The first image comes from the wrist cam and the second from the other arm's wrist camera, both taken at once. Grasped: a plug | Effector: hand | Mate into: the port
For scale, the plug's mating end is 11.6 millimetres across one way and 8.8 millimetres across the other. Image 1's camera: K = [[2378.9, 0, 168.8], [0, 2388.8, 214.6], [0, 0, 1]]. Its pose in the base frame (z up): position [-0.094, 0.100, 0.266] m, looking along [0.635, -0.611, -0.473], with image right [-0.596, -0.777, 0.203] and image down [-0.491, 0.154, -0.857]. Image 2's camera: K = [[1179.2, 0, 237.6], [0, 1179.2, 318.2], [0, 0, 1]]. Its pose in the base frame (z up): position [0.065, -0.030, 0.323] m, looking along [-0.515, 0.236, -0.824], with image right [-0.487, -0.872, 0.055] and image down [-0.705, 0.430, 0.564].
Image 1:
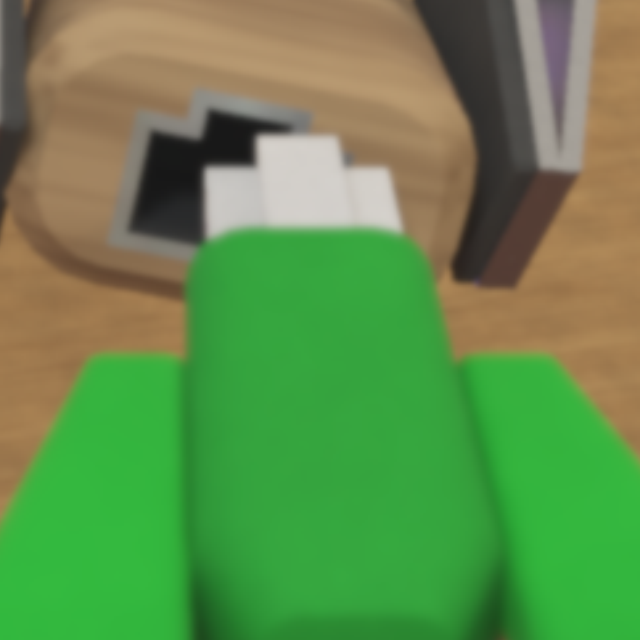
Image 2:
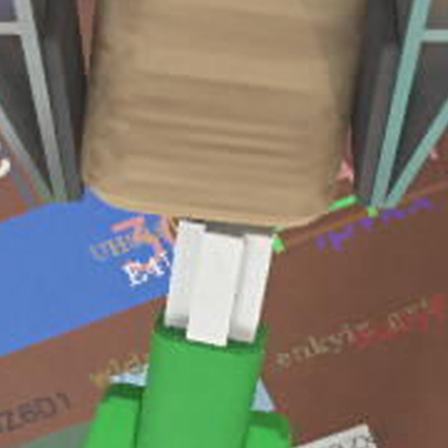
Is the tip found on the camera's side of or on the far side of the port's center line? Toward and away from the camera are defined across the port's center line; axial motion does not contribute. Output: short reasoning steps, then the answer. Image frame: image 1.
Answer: Image 1: tip at (295, 214), port at (230, 199)
Image 2: tip at (230, 218), port at (199, 194)
Let g be the gap along the axis, d the offset away from image 1's camera, and s the offset to the right in image 1
s ≈ 4.0 mm
In image 1 it looks 1.5 mm out along the axis: 0.34 g + 0.94 d - 0.04 s = 1.5
In image 2 it looks 2.3 mm out along the axis: 0.95 g - 0.31 d + 0.09 s = 2.3
Solving: g = 2.3 mm, d = 0.9 mm
Final answer: Far side
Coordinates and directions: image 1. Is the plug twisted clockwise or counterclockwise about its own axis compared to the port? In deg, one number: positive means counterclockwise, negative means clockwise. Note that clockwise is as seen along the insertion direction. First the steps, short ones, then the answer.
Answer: Across its tip, its midline runs from (205, 214) to (385, 214)
Matched to the port, that would run from (208, 196) to (382, 232)
So it's rolled about 13° counterclockwise
Final answer: 13
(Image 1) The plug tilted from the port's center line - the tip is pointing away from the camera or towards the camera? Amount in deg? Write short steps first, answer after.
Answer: If it were straight, the plug would be seen about 21° from end-on
It's seen about 23° from end-on
Its tail end leans 23 - 21 = 2° away from the camera, so its tip points towards the camera
Final answer: Towards, 2°
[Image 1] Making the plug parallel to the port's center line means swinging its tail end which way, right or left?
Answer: Right
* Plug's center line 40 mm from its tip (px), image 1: (335, 526)
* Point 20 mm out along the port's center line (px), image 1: (245, 316)
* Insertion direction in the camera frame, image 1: [-0.02, -0.34, 0.94]
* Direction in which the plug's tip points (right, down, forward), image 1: [0.00, -0.38, 0.92]
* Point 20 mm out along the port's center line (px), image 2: (179, 339)
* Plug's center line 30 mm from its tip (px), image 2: (195, 420)
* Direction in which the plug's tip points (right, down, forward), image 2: [0.16, -0.88, -0.46]
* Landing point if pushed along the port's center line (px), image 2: (232, 200)
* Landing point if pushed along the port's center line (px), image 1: (292, 202)
